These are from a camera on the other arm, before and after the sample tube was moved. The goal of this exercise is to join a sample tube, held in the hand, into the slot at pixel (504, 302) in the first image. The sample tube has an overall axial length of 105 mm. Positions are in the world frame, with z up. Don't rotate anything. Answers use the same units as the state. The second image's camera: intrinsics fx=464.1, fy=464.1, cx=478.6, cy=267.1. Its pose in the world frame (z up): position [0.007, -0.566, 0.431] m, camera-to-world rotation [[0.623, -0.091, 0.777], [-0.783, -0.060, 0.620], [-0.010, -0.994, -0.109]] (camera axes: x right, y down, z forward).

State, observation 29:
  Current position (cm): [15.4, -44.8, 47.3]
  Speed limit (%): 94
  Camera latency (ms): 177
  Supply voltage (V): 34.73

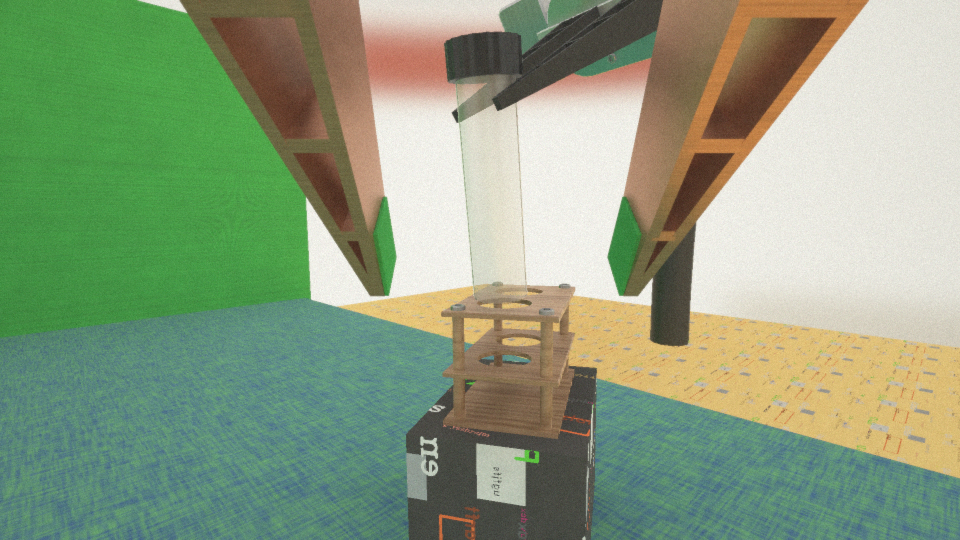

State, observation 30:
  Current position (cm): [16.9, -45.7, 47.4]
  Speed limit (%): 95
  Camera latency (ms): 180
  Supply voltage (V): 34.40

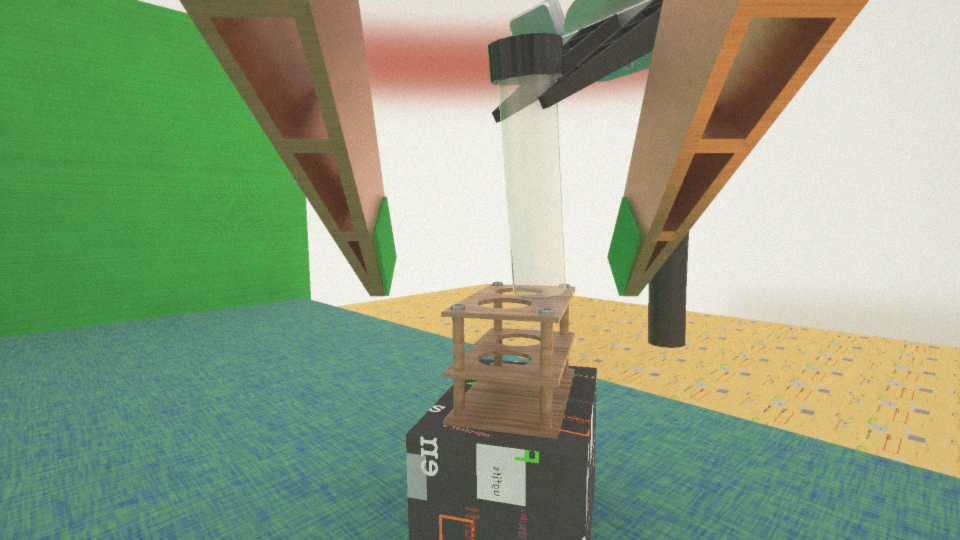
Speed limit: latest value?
95%
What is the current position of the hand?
[16.9, -45.7, 47.4]
